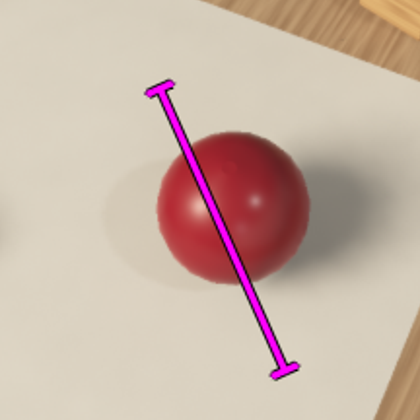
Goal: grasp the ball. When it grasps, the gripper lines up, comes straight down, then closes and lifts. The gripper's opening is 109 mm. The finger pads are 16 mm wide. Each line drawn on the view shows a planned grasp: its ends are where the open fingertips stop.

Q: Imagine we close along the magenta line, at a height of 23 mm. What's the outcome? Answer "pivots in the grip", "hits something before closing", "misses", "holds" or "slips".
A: holds
